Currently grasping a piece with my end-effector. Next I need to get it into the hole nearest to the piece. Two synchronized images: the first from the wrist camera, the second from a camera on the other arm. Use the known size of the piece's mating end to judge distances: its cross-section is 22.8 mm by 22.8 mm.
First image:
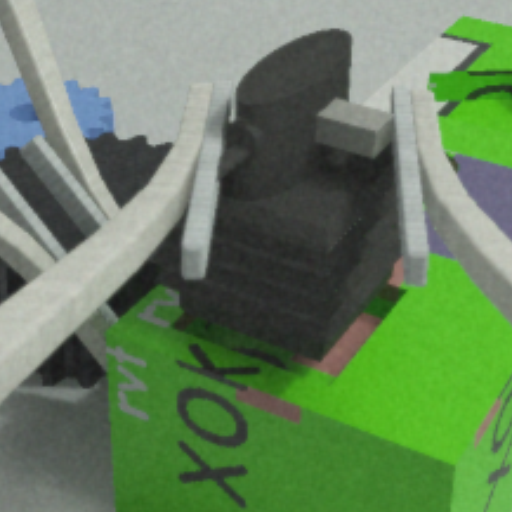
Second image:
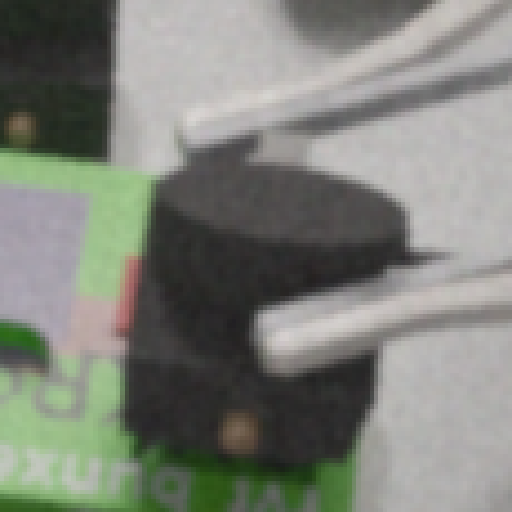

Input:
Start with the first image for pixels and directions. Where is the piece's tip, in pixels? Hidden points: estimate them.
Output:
[288, 297]
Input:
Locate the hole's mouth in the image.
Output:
[291, 308]
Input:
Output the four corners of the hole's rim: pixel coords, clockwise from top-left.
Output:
[168, 326], [259, 241], [408, 290], [329, 386]
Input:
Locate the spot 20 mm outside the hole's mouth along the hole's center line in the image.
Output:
[295, 189]
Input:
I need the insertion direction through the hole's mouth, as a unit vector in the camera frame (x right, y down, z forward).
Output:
[-0.02, 0.89, 0.46]
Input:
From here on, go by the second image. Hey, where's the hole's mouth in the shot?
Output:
[232, 389]
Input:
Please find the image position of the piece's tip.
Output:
[238, 383]
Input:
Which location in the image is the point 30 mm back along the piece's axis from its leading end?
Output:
[272, 245]
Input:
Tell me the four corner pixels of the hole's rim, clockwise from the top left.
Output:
[153, 295], [332, 320], [315, 487], [127, 460]
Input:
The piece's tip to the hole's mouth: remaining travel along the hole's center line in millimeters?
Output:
2.1 mm
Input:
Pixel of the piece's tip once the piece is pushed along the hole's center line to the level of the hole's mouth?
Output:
[236, 391]
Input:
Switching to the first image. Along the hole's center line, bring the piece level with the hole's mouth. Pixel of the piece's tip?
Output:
[288, 309]
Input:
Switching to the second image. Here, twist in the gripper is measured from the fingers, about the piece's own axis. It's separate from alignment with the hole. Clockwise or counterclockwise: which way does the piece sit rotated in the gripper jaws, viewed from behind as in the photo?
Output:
Clockwise
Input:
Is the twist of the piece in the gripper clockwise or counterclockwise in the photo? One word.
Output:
clockwise
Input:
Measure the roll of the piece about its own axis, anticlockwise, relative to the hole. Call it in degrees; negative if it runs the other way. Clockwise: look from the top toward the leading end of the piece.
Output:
0
